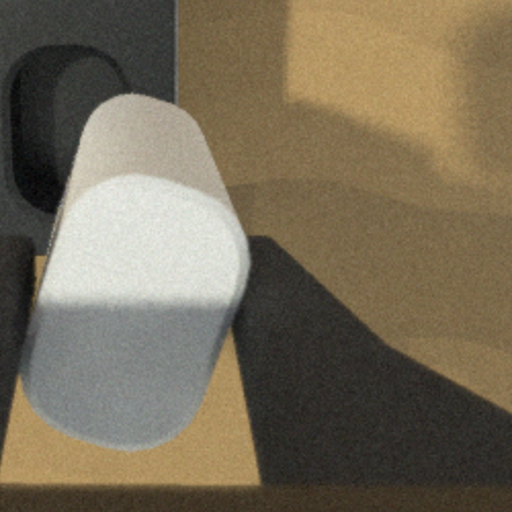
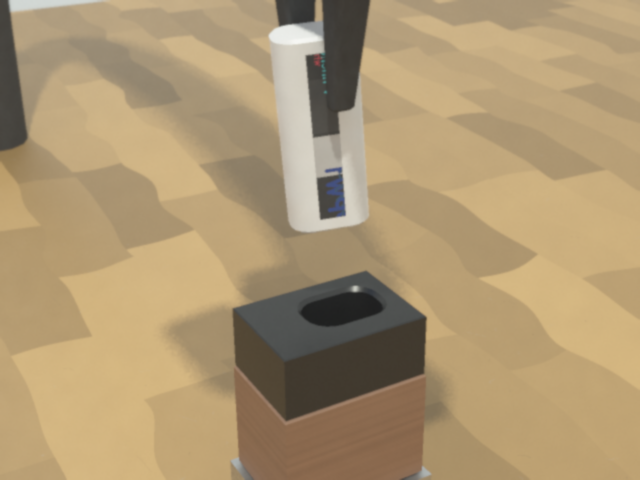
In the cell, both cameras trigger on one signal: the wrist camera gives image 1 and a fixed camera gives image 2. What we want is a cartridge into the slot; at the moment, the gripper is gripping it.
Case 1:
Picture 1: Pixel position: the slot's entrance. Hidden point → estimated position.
(67, 136)
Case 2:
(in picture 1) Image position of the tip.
(130, 187)
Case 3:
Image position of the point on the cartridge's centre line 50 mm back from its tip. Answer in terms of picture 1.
(131, 272)
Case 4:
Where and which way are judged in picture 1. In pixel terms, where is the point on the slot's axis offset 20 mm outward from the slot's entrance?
(61, 165)
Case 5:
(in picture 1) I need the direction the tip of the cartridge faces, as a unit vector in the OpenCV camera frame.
[0.00, -0.29, 0.96]
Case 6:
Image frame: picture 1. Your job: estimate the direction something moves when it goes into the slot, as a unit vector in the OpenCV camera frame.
[0.01, -0.36, 0.93]
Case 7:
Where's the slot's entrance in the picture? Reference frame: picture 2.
(342, 305)
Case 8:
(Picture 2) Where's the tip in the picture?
(328, 219)
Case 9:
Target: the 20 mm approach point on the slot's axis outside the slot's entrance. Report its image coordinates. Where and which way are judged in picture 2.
(342, 255)
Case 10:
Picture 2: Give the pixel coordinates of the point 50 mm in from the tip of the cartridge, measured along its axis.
(317, 83)
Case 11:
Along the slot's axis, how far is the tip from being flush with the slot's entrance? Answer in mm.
29.2 mm
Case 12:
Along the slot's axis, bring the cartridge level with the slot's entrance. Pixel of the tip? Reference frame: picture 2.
(329, 291)
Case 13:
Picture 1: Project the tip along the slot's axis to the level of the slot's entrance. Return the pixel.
(130, 142)
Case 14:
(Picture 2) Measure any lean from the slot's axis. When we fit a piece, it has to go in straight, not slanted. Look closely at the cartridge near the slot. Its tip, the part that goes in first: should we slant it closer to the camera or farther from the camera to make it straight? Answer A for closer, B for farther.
A
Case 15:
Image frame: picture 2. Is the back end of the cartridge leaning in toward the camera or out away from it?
toward
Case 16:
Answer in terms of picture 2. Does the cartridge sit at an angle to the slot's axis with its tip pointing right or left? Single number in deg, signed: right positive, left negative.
+4.0
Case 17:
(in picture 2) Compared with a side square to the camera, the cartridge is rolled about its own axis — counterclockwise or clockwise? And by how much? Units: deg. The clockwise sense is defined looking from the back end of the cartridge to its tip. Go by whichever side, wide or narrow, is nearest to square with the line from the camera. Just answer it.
Counterclockwise, 9.2°
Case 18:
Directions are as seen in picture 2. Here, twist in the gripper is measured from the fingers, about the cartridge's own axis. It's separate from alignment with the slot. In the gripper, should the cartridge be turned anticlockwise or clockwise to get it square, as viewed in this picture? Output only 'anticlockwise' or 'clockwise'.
anticlockwise
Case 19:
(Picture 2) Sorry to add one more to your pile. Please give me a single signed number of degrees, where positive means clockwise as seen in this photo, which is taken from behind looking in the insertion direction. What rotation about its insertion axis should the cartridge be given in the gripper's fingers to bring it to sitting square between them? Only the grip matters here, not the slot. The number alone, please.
-18.0
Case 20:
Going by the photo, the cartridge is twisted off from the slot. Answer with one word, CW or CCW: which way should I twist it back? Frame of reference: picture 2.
CCW
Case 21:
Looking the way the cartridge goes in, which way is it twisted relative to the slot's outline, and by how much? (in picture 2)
Clockwise, 18.6°
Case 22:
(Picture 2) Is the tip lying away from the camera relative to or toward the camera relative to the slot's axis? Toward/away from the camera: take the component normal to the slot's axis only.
Away
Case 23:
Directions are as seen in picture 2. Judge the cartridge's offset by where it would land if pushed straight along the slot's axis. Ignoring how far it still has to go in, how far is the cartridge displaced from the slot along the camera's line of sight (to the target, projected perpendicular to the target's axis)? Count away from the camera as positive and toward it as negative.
+10.0 mm
